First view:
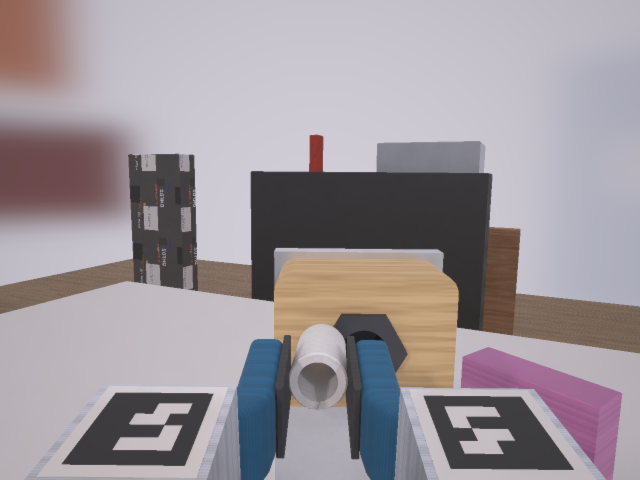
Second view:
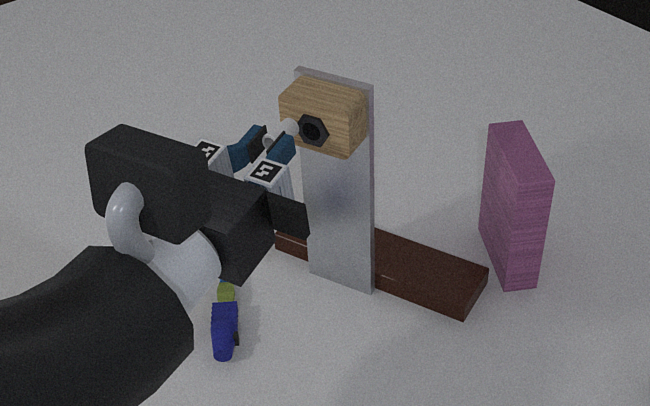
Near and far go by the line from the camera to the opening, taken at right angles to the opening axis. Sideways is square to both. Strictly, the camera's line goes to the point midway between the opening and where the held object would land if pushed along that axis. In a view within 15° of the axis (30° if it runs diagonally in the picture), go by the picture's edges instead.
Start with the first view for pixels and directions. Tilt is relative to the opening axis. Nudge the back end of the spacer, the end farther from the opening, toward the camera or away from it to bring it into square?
Away from it
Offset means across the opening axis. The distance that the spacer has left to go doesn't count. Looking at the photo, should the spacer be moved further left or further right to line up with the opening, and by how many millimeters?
Further right, 9.4 mm
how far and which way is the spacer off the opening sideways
9.4 mm left
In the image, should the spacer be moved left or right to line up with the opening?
Right
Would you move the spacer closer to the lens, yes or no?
No
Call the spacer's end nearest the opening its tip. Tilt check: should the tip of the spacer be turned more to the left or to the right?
left
